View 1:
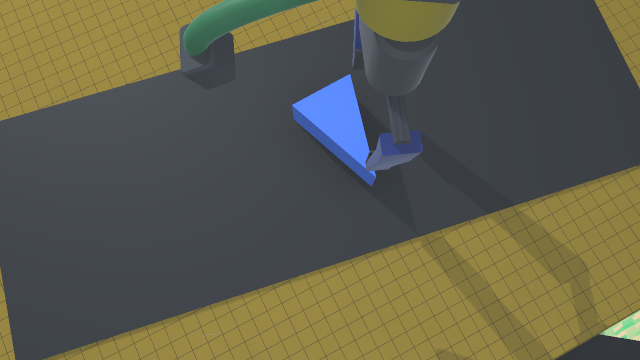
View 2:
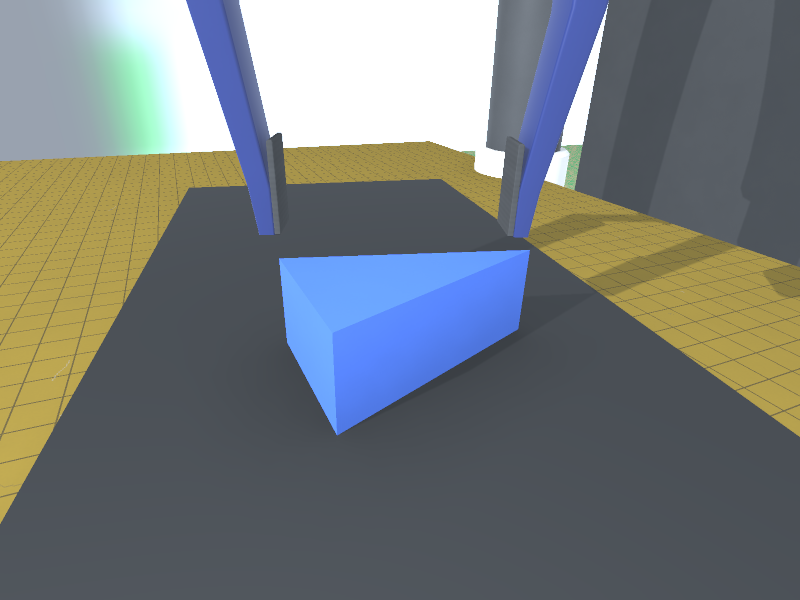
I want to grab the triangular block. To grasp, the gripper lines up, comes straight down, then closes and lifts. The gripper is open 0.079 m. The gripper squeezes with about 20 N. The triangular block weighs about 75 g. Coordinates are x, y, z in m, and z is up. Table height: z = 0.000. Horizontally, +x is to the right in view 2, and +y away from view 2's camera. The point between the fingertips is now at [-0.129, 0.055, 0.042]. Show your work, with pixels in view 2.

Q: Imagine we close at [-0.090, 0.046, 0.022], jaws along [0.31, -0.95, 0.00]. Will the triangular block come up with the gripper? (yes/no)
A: Open fingertips: [456, 251] and [564, 344]
Their height above the table: 0.022 m
Way in: clear.
The fingers overlap it by 0.012 m from their tips.
Width at the pads: 0.013 m
Once gripped, the pads press on it about 20° from head-on.
Weight: about 75 g
Center of mass: [388, 320], 0.043 m horizontally from the middle of where it's gripped
The pads can hold that.
Answer: yes
